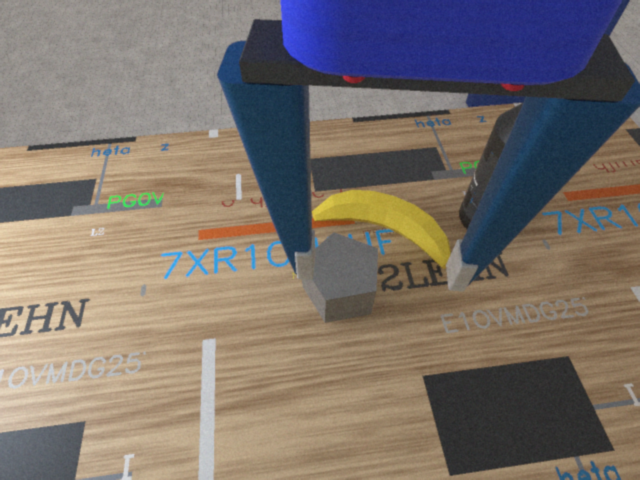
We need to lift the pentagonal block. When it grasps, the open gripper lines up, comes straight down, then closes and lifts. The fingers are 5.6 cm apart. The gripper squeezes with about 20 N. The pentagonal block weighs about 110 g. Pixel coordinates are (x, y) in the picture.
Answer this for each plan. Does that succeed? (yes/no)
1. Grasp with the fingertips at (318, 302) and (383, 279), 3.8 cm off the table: yes
